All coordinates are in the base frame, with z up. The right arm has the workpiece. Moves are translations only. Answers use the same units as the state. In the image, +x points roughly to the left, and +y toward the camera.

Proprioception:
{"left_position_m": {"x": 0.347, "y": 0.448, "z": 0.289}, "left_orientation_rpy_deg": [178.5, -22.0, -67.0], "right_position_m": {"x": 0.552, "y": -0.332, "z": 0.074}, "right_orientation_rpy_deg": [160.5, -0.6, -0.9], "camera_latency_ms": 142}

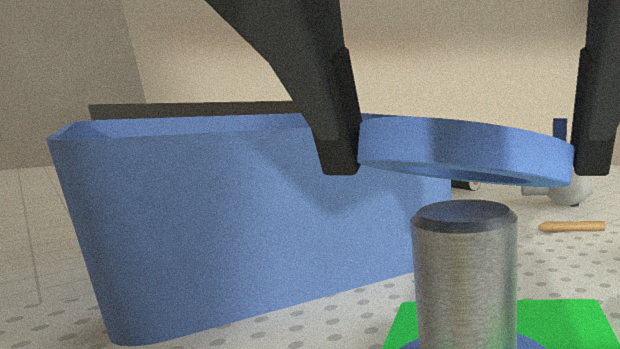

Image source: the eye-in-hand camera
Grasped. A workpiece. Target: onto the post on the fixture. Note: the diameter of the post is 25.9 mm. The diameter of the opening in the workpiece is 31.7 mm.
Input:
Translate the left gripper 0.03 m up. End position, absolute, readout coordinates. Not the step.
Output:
{"x": 0.347, "y": 0.448, "z": 0.319}
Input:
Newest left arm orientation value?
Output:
[178.5, -22.0, -67.0]
